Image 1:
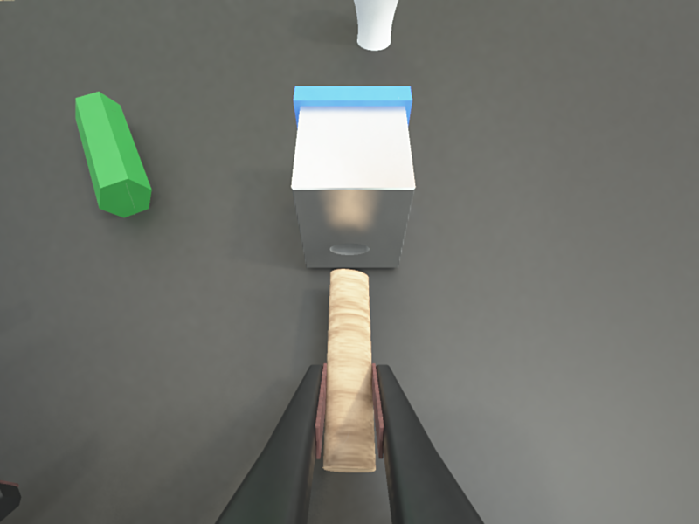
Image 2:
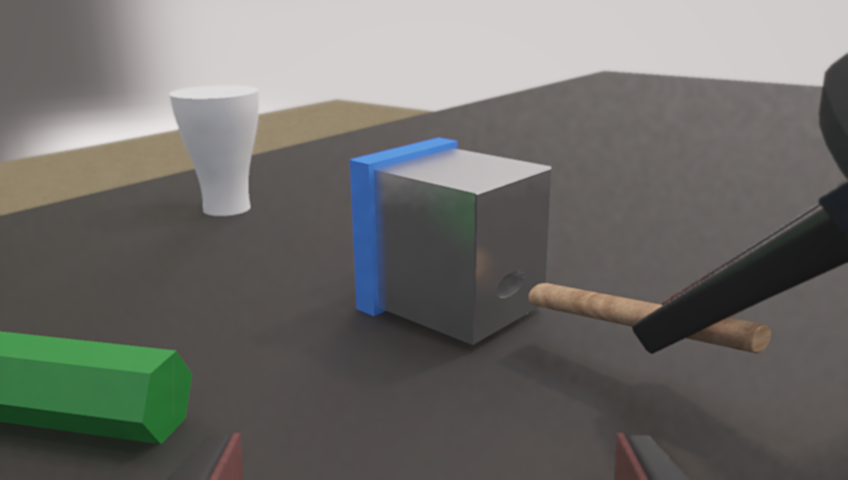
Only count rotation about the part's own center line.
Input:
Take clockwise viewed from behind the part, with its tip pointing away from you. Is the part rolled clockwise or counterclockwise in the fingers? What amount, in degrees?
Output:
clockwise, 14°
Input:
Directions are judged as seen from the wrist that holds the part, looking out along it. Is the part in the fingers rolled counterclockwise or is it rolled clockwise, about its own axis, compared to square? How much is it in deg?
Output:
clockwise, 14°
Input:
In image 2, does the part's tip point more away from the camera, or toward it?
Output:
away
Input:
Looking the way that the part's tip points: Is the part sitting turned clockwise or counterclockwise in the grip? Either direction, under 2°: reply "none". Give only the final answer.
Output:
clockwise
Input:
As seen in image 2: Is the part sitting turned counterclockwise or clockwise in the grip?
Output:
clockwise
